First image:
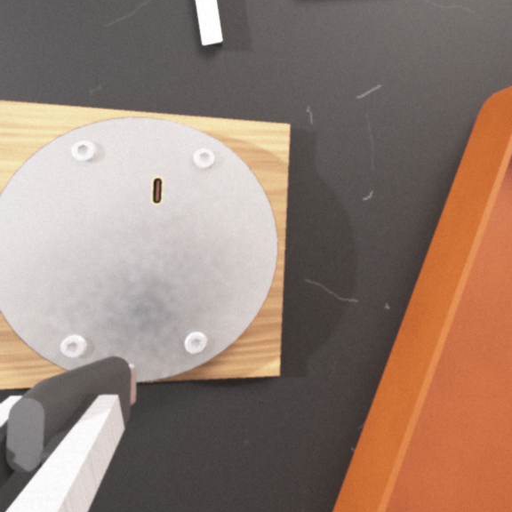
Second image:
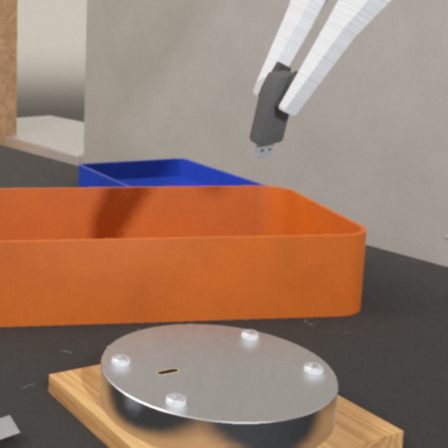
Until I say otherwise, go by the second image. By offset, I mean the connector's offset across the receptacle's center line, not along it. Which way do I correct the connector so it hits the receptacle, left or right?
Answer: left
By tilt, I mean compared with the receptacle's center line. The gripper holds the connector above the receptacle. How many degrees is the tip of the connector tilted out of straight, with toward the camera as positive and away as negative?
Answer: -15°
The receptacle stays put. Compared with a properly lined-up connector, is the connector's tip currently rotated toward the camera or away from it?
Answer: The tip is rotated 15° away from the camera.
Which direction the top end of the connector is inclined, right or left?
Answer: It is inclined to the right.
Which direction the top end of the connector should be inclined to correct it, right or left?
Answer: It should be inclined to the left.
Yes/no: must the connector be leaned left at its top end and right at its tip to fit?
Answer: yes
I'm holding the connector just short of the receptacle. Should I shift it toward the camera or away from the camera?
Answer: I should shift it toward the camera.
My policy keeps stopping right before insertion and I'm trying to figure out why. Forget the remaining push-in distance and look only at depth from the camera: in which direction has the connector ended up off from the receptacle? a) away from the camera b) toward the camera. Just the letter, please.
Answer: a
